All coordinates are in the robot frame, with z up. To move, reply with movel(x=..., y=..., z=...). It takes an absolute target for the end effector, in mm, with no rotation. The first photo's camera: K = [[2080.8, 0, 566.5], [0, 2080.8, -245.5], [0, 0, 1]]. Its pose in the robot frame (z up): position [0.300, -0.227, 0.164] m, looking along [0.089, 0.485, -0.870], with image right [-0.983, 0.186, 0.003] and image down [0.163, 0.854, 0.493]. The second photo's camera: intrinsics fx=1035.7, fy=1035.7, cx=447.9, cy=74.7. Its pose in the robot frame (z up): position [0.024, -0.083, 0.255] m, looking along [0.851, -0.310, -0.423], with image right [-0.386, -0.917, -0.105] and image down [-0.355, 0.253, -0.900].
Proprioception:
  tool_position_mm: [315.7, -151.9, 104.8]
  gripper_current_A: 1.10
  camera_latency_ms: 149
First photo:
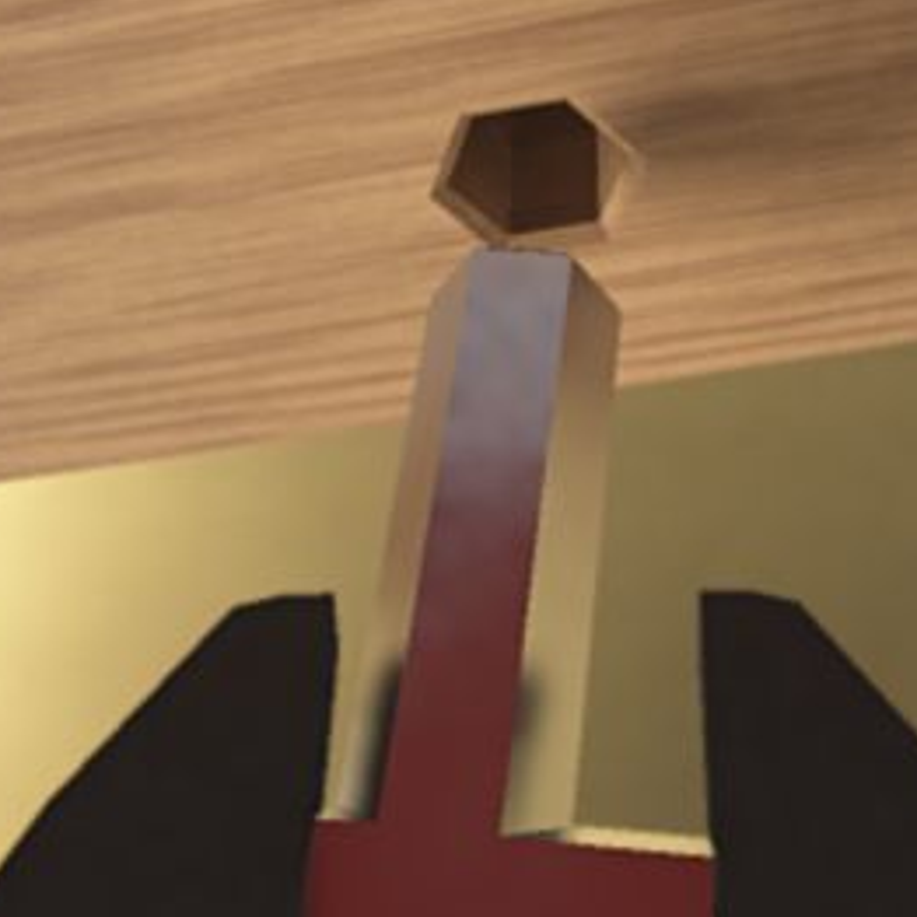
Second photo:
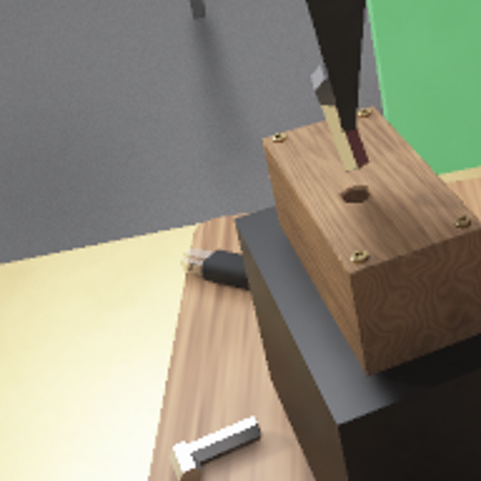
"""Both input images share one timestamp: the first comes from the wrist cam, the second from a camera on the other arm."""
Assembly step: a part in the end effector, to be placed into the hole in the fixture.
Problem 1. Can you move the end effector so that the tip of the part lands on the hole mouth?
movel(x=315.7, y=-150.2, z=94.2)
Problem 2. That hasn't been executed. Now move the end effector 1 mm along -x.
movel(x=314.7, y=-151.9, z=104.8)
